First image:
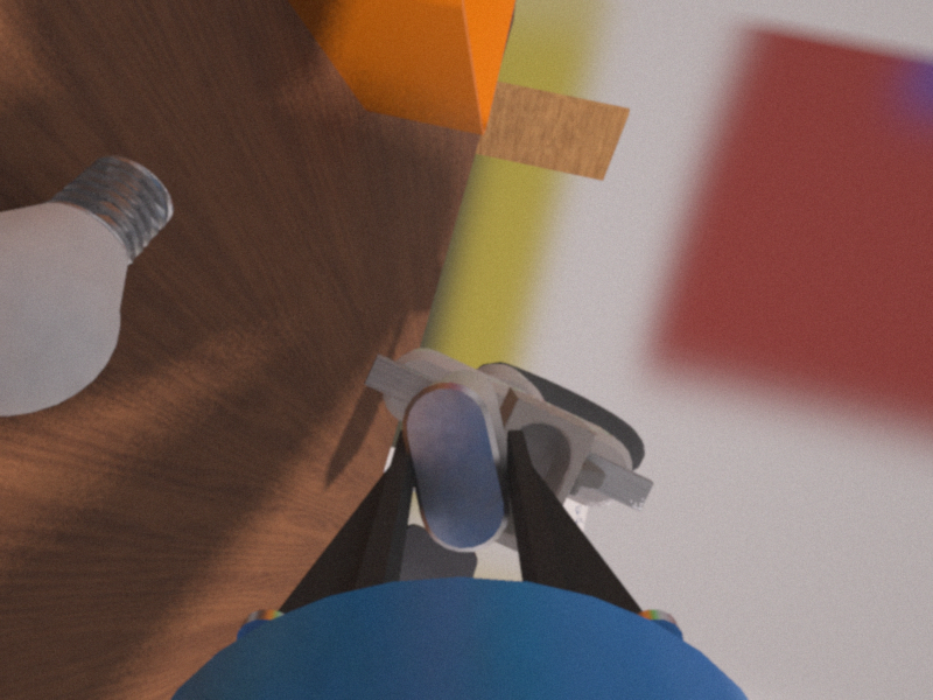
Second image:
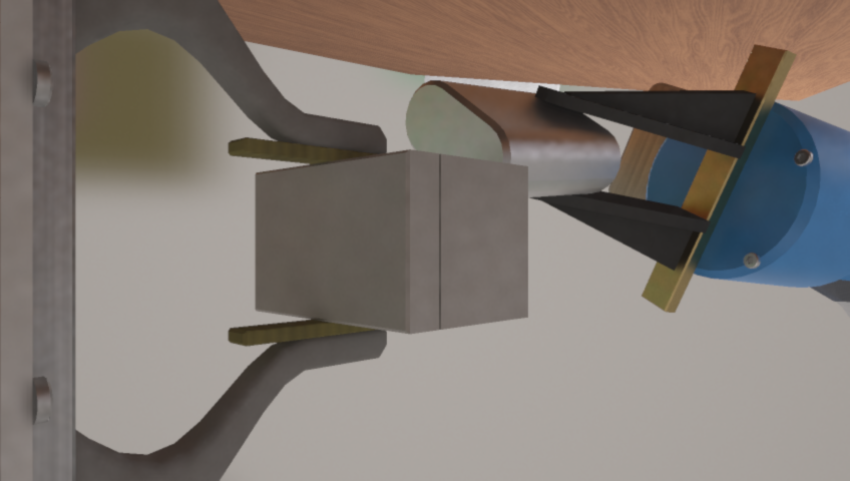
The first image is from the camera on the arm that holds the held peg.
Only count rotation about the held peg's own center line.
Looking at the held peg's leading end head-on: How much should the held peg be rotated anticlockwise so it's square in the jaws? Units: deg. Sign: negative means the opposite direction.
+12.6
